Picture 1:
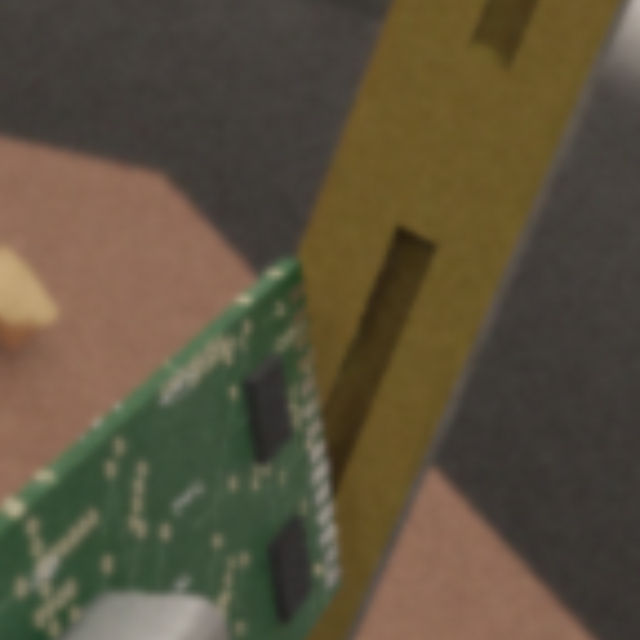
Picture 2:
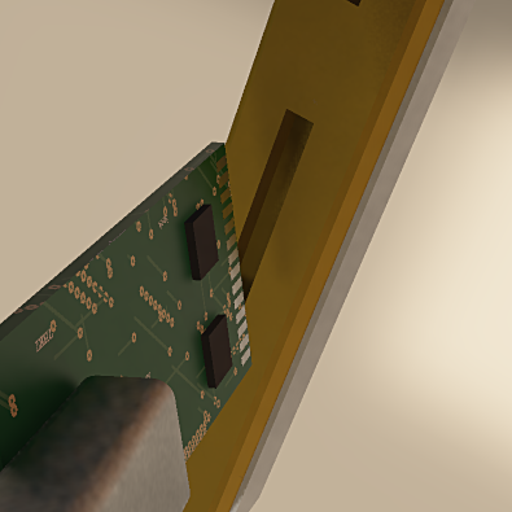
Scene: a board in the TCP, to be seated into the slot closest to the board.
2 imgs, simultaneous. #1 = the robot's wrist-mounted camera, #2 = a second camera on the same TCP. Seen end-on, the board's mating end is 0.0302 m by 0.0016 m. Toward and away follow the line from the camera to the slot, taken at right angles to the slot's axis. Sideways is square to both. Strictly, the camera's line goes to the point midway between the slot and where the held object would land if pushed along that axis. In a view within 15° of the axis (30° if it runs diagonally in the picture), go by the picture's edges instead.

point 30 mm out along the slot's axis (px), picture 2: [161, 309]
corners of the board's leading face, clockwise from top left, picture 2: [212, 141], [225, 142], [252, 364], [240, 363]

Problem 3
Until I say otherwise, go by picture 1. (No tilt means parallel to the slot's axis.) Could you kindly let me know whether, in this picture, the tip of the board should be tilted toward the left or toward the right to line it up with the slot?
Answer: The tip should be tilted toward the left.

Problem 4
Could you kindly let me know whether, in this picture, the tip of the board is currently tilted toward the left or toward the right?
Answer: The tip is tilted toward the right.
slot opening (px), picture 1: [355, 389]
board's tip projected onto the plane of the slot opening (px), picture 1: [341, 384]

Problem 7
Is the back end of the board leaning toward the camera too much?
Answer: No

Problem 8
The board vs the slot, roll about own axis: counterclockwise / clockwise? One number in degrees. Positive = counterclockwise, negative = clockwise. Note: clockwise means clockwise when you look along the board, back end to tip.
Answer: 26

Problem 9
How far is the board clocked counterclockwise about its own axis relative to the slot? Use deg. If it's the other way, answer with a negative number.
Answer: 26
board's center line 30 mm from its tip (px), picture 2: [147, 358]
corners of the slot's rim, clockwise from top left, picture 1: [397, 224], [438, 244], [316, 542], [277, 526]
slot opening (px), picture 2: [262, 218]
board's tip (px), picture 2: [233, 258]
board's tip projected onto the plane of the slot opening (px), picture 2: [271, 222]
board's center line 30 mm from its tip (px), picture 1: [187, 579]
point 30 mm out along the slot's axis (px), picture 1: [286, 510]
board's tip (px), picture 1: [314, 429]
